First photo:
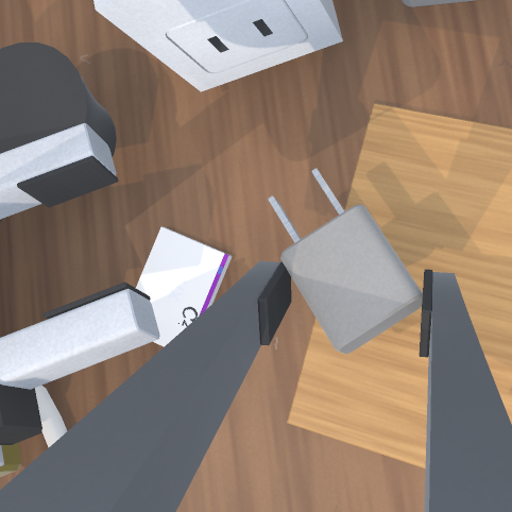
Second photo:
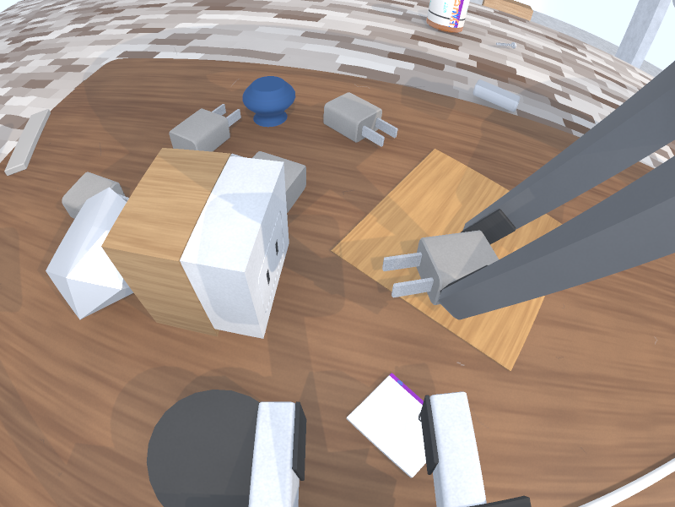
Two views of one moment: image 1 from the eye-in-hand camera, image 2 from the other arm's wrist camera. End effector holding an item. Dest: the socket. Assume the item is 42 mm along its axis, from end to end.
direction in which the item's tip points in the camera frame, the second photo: [-0.98, 0.13, -0.14]

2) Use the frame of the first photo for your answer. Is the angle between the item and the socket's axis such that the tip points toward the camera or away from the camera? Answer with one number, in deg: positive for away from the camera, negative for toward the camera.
7.6

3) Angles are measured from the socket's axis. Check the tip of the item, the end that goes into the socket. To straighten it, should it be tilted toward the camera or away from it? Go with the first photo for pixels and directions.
Toward the camera

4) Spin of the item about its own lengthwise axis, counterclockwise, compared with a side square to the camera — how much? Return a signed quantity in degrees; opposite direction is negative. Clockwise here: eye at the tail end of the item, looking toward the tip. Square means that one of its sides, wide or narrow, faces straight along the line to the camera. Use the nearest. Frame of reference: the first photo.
1.4
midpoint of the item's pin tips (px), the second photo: [387, 277]
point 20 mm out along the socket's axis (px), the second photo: [328, 271]
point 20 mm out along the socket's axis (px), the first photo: [256, 107]

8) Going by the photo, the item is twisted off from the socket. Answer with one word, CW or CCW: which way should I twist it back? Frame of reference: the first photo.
CCW
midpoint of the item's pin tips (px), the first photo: [294, 186]
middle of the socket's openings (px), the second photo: [272, 262]
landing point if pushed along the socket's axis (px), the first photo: [260, 38]

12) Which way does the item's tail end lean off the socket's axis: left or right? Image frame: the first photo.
right
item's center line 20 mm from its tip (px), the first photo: [335, 251]
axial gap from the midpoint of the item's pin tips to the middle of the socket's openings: 42 mm
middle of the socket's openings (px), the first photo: [240, 36]

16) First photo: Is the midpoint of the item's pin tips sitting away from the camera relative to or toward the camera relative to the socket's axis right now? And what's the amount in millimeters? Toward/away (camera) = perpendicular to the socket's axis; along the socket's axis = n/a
3 mm away
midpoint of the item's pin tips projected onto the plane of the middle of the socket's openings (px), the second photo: [276, 259]

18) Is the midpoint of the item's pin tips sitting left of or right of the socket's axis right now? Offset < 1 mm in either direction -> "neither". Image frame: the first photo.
right

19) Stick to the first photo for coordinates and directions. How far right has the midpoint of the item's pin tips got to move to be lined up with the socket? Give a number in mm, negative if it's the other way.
-5
